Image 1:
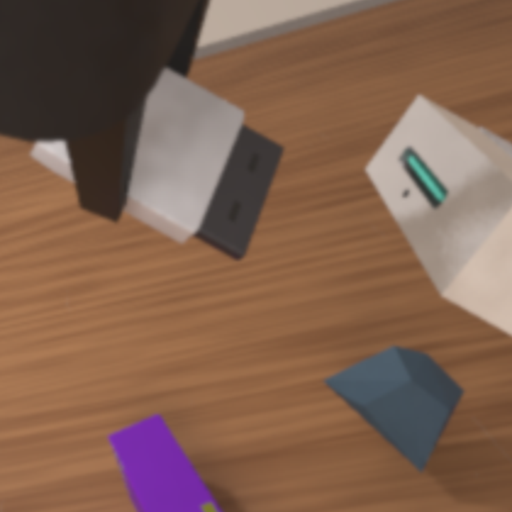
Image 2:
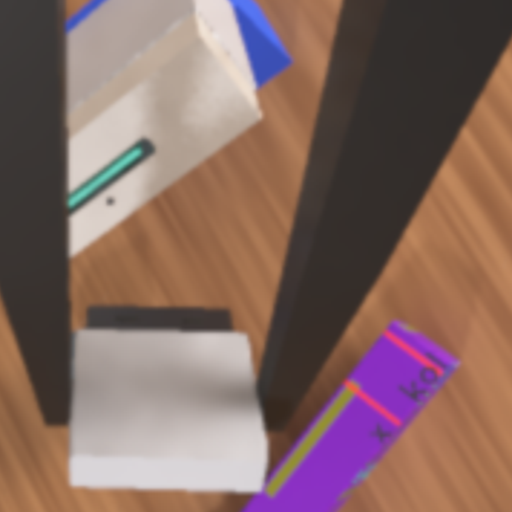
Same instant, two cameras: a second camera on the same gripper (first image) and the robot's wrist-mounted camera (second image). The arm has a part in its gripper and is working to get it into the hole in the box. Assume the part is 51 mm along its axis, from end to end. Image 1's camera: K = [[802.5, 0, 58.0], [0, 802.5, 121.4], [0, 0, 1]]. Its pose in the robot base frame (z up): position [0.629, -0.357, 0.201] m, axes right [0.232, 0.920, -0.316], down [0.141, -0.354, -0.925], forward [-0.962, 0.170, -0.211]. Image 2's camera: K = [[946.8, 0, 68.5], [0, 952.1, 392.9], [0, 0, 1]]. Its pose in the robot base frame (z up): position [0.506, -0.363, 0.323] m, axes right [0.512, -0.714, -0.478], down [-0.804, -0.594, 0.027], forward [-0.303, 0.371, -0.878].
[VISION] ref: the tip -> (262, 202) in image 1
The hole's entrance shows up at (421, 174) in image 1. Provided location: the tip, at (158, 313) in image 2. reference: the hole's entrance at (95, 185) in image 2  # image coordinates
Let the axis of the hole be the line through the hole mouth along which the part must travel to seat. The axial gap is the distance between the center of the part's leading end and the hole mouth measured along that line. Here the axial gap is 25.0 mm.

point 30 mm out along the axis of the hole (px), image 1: (300, 107)
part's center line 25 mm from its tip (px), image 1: (166, 148)
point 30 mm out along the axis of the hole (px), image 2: (92, 251)
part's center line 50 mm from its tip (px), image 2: (166, 469)
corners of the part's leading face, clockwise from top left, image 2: (86, 304), (232, 307), (230, 323), (86, 320)
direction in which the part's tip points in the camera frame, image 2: [0.04, -0.62, 0.79]
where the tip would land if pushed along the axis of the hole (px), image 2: (155, 256)
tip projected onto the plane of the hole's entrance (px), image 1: (358, 256)

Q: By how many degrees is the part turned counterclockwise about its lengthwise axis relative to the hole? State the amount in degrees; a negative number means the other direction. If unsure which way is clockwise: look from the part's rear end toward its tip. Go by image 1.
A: -40

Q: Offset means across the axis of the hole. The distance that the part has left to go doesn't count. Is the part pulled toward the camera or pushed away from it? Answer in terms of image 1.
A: pushed

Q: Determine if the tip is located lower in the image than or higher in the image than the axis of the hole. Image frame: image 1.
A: lower

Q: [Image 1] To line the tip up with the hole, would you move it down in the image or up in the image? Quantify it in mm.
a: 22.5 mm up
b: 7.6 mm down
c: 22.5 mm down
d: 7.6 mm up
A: a
